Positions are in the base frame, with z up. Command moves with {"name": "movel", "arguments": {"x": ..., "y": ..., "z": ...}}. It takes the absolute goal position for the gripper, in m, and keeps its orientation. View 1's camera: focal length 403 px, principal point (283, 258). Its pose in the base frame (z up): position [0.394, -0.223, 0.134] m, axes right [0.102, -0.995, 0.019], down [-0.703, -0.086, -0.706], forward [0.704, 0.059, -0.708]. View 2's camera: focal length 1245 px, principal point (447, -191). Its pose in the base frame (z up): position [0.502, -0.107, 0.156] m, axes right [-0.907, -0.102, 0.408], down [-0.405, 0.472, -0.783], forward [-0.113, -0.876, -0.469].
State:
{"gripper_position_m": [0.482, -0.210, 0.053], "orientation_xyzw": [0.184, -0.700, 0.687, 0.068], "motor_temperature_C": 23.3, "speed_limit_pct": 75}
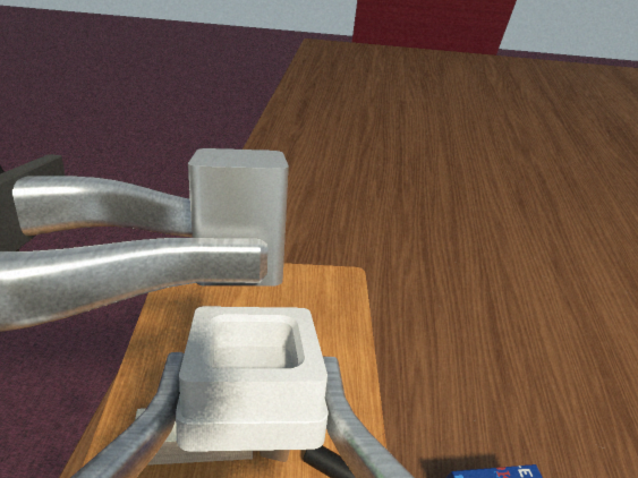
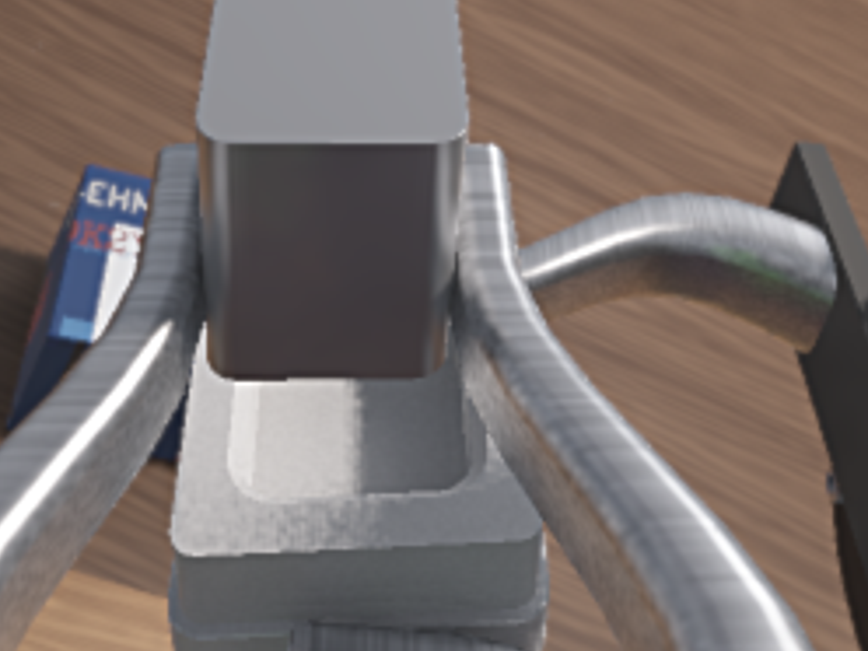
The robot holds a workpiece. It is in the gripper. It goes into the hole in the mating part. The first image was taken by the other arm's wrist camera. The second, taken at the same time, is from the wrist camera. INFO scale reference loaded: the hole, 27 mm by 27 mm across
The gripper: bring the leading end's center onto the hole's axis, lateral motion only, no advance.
{"name": "movel", "arguments": {"x": 0.480, "y": -0.215, "z": 0.054}}
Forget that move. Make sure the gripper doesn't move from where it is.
{"name": "movel", "arguments": {"x": 0.482, "y": -0.210, "z": 0.053}}
